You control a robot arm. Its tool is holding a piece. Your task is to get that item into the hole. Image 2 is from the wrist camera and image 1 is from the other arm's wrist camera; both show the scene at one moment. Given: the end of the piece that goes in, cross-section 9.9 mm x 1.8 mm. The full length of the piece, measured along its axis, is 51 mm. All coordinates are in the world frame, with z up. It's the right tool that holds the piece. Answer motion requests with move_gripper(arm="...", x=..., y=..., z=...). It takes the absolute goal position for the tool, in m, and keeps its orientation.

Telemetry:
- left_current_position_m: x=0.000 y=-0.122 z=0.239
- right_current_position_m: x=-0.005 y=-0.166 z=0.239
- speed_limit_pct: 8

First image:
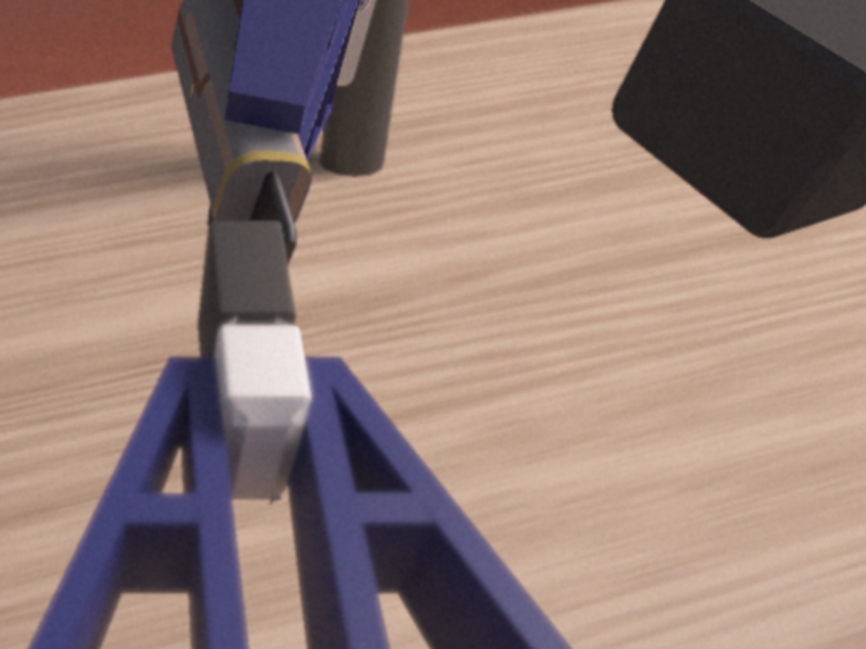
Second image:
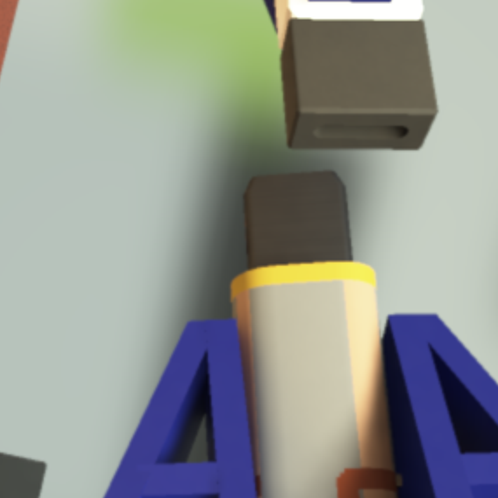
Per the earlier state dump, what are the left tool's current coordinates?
x=0.000 y=-0.122 z=0.239
